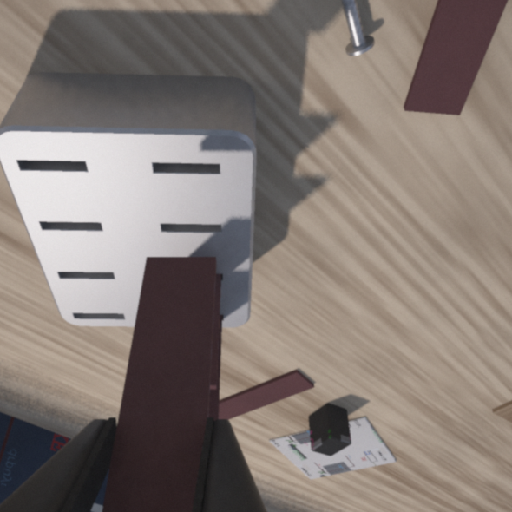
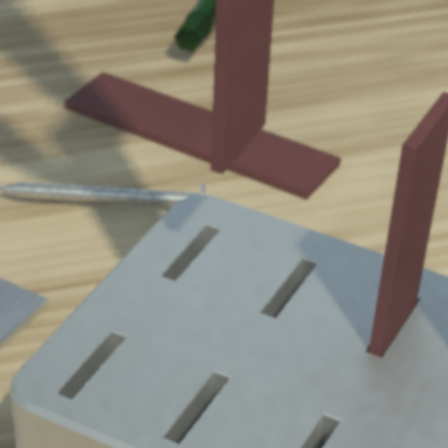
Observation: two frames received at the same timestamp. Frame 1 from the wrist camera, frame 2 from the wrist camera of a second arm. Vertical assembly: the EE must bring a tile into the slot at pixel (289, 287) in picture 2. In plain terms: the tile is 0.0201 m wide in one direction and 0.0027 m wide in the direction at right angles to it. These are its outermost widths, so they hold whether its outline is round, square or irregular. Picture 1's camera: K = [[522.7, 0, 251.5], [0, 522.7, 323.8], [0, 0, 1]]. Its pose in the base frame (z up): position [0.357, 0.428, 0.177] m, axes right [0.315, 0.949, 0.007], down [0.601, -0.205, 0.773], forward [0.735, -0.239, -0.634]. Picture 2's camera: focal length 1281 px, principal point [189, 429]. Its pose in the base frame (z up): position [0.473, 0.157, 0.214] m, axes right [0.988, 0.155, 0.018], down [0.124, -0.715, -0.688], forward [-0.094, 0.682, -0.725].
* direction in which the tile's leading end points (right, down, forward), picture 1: [-0.01, -0.77, 0.63]
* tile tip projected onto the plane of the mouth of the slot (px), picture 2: [232, 265]
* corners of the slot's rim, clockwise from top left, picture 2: [302, 257], [317, 263], [275, 317], [260, 312]
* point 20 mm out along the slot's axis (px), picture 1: [187, 268]
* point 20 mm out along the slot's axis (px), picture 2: [296, 211]
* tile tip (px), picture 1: [181, 259]
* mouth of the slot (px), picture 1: [191, 228]
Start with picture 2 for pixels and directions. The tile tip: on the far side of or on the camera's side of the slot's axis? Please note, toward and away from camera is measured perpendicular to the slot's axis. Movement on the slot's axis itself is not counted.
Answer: far side
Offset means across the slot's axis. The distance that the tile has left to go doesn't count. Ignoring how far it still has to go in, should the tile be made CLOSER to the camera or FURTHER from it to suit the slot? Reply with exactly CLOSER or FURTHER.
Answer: CLOSER
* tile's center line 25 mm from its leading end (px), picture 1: [174, 326]
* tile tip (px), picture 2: [238, 147]
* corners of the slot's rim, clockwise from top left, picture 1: [160, 223], [221, 224], [221, 232], [161, 231]
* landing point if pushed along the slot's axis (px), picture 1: [189, 195]
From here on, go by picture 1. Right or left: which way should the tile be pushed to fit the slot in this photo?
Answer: It should be pushed to the right.
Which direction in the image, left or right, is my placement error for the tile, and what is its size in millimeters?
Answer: Left, 1.9 mm
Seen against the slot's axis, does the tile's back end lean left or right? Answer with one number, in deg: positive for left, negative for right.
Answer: 0
